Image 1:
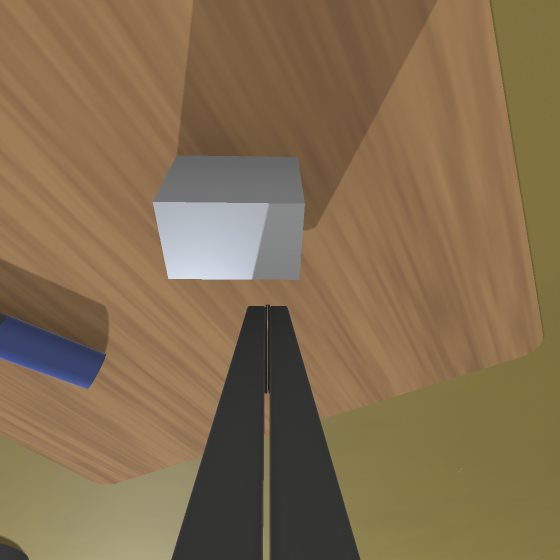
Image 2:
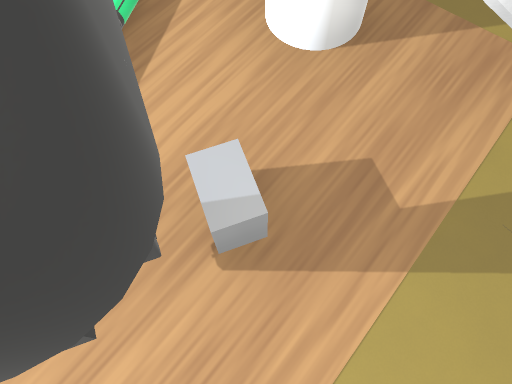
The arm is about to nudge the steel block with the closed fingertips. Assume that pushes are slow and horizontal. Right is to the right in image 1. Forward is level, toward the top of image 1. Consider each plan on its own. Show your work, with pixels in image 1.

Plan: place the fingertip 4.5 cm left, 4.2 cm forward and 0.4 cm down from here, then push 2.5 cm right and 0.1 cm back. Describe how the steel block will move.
Center of mass: (235, 215)
Path: (113, 207) to (198, 208)
The line of the push goes through the center of mass.
That leaves almost no lever to turn it.
Answer: It slides along with almost no turn.

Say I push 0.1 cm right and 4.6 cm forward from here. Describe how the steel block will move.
Center of mass: (235, 215)
Path: (267, 316) to (268, 199)
Looking along the push, its line passes 0.9 cm right of the center of mass.
Pushing on the right turns it counterclockwise.
Answer: It slides, and turns counterclockwise by about 25° (seen from above).
